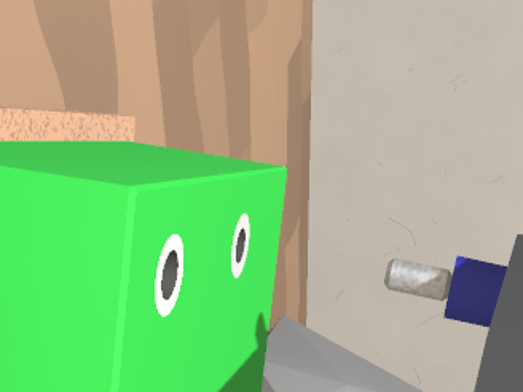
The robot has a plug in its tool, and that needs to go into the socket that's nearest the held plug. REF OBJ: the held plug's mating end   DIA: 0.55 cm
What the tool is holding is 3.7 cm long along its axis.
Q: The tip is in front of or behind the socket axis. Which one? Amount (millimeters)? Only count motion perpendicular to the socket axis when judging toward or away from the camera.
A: In front, 1 mm
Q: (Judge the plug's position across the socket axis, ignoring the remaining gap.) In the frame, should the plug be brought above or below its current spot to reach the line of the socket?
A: Above
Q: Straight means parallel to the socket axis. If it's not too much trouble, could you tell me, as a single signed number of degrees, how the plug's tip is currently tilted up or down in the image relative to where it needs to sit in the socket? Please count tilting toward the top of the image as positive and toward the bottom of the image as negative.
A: +4°
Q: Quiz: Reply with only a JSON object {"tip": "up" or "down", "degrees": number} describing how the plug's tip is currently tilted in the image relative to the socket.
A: {"tip": "up", "degrees": 4}
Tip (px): (386, 272)
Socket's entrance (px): (240, 245)
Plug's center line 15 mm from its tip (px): (473, 291)
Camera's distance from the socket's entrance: 17.3 cm
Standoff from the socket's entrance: 25 mm
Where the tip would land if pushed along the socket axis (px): (237, 249)
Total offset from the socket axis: 2 mm
